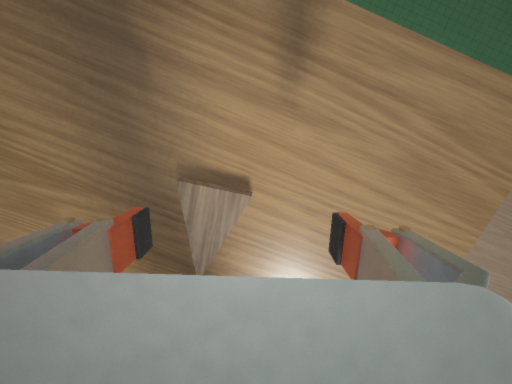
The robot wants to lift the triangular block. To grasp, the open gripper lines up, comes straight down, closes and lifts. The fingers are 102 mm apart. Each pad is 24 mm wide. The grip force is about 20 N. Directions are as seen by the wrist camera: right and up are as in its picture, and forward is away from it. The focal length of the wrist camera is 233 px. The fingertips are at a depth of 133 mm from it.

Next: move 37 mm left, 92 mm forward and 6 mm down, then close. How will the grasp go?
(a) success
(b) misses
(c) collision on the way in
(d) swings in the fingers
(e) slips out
a

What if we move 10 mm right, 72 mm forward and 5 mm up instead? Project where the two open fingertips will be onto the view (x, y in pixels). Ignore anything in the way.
(198, 209) and (315, 212)

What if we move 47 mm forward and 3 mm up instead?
(178, 214) and (310, 217)
